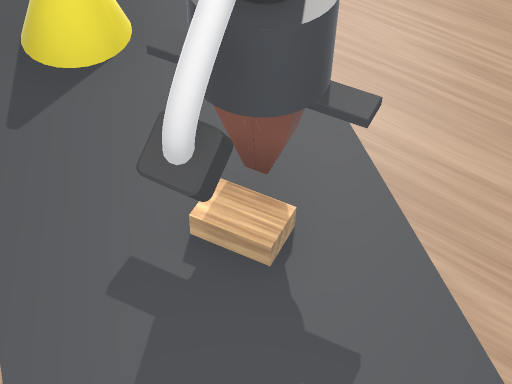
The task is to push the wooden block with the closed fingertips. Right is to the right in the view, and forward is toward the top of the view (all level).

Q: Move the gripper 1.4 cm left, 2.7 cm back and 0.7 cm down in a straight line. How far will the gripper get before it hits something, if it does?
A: About 1.8 cm
